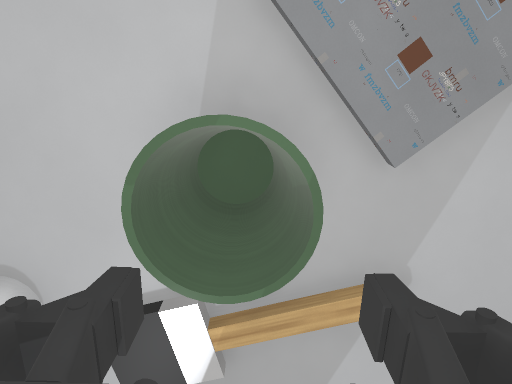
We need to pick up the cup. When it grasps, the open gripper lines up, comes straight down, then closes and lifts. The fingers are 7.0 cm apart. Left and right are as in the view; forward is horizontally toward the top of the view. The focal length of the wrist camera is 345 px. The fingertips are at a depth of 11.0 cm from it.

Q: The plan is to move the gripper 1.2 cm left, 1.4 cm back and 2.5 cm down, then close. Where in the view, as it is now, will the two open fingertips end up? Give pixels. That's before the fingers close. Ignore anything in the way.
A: (137, 286) and (310, 290)

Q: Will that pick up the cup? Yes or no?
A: No

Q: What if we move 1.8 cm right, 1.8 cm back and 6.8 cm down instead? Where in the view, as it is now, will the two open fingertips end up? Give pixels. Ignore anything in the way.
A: (222, 249) and (355, 252)

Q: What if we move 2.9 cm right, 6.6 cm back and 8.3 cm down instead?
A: (245, 309) and (360, 311)

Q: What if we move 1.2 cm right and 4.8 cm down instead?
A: (203, 232) and (358, 236)

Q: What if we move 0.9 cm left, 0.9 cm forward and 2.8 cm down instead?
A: (140, 232) and (320, 236)

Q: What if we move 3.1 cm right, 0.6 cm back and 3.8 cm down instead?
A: (243, 254) and (406, 258)
